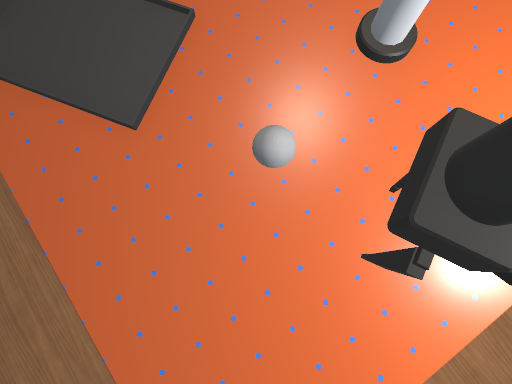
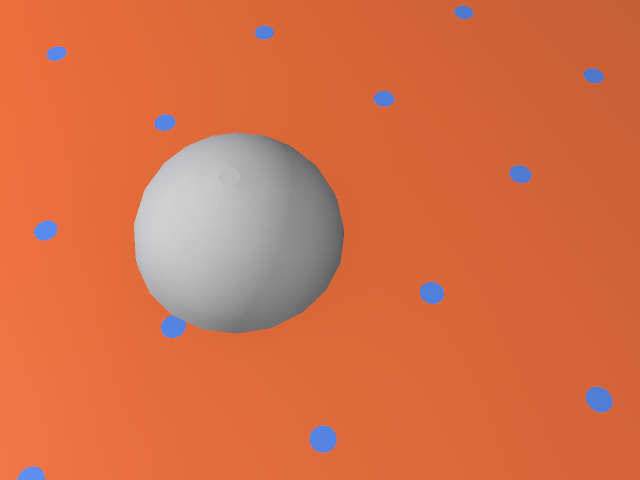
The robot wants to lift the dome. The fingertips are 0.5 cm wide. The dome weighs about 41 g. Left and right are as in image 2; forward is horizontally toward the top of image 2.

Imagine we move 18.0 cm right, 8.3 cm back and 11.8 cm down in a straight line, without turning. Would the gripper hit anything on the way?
Yes
